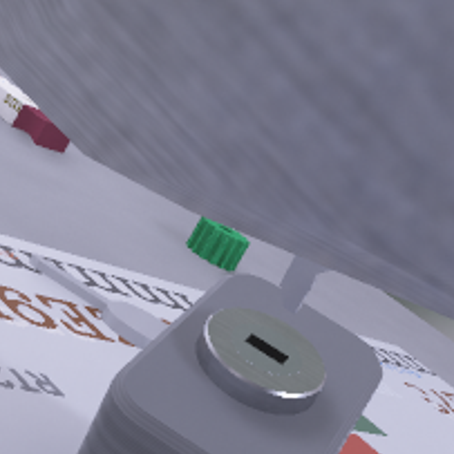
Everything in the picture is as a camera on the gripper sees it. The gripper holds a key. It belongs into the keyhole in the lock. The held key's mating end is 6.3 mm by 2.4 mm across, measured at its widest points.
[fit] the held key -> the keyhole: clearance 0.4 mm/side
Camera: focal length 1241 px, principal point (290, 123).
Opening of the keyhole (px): (266, 349)
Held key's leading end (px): (291, 308)
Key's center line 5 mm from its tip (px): (305, 282)
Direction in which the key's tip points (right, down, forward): [-0.42, 0.83, 0.37]
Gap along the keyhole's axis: 11.6 mm
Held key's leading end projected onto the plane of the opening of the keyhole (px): (260, 366)
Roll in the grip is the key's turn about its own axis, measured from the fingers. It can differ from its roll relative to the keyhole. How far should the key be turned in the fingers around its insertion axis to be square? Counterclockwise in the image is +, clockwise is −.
29°
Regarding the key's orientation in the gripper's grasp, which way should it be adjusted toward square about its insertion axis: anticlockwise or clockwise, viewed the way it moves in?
Anticlockwise
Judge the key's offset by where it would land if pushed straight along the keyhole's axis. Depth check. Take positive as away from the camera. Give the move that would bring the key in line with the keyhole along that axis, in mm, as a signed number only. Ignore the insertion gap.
+5.2
